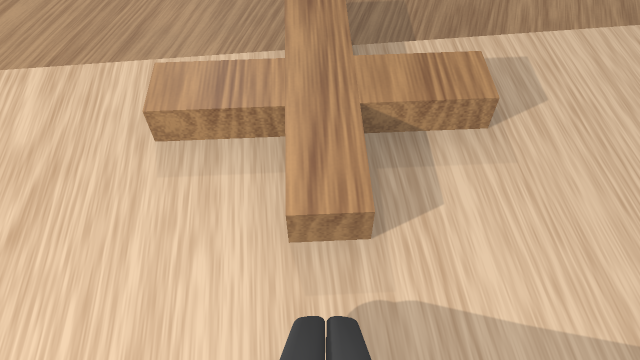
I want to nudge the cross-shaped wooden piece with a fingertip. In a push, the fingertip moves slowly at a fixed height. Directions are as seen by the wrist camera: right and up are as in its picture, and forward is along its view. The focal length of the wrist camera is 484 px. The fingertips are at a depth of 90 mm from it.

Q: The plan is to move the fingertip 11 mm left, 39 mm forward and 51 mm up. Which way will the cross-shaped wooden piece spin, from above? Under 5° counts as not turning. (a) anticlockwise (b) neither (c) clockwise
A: c

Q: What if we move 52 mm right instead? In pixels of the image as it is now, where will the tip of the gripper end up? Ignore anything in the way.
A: (607, 332)

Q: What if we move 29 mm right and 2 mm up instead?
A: (479, 320)
